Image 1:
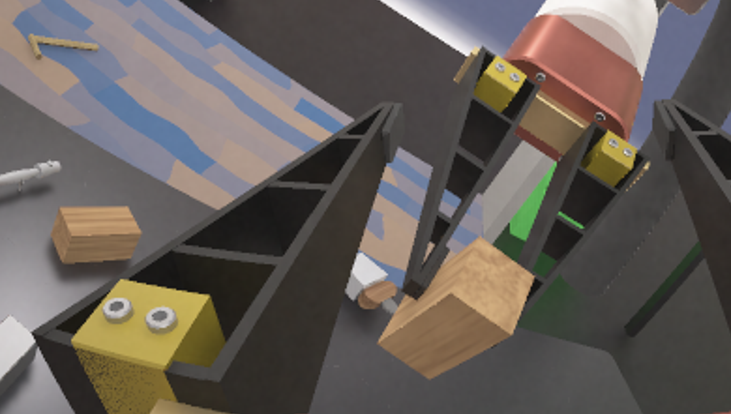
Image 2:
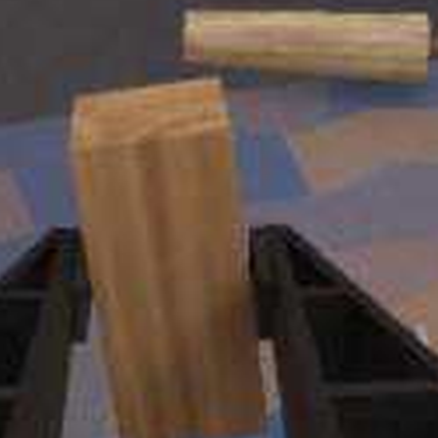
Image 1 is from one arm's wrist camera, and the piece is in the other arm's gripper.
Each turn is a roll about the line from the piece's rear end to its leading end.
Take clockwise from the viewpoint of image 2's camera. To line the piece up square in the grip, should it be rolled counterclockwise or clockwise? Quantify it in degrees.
clockwise, 7 deg
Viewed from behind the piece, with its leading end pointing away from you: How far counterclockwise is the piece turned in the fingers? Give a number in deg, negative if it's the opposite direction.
7
